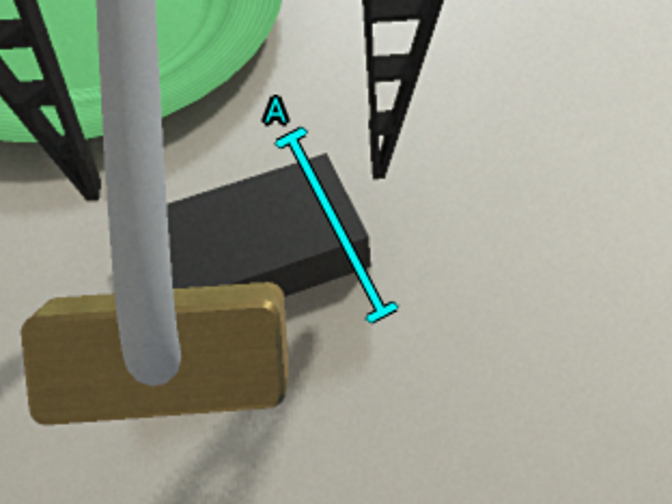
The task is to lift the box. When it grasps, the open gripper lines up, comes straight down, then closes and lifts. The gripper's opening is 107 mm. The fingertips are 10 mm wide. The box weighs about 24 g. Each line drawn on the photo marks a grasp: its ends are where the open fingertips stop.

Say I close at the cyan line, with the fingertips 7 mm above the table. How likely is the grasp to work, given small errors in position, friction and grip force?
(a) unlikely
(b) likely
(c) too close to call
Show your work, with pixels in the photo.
Open fingertips: (291, 137) and (382, 312)
Way in: clear.
The fingers overlap it by 14 mm from their tips.
Width at the pads: 50 mm
Once gripped, the pads press on it head-on.
Weight: about 24 g
Center of mass: (253, 240), 36 mm horizontally from the middle of where it's gripped
The pads can hold that.
Answer: b
